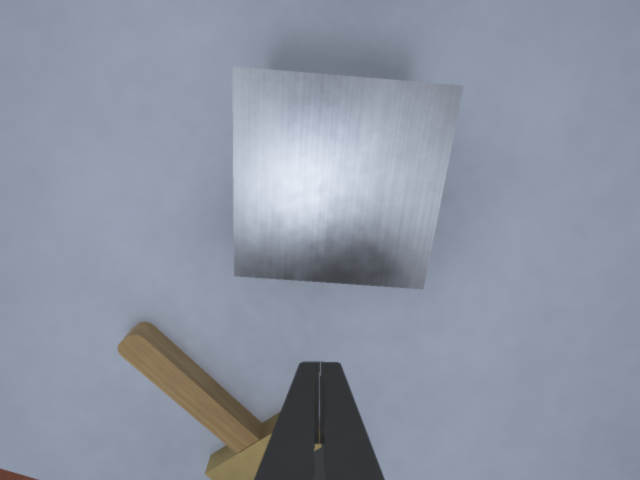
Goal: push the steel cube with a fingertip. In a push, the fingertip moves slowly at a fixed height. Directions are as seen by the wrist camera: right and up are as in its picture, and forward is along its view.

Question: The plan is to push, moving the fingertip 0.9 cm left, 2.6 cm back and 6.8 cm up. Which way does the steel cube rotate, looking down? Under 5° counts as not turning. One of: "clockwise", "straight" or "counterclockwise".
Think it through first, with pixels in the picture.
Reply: The push goes from (320, 365) to (292, 181).
In the picture, it goes mostly up.
The center of mass is at (334, 170). Projected to the push's height, it's at (337, 183).
The push's line passes left of the center of mass.
Pushing up, left of the center of mass, turns it clockwise.
Answer: clockwise

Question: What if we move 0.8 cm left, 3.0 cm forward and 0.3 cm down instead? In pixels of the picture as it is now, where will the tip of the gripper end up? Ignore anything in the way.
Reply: (304, 350)

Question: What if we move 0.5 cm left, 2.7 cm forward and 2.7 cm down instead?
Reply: (309, 405)

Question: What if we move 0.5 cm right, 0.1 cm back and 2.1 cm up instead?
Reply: (333, 313)

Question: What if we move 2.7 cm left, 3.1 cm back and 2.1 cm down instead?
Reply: (233, 468)

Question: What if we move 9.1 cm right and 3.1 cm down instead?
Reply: (550, 443)

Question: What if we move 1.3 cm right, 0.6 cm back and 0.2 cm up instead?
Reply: (355, 365)

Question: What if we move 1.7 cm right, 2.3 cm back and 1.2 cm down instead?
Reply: (372, 425)

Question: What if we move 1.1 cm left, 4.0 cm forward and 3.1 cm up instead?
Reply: (298, 277)
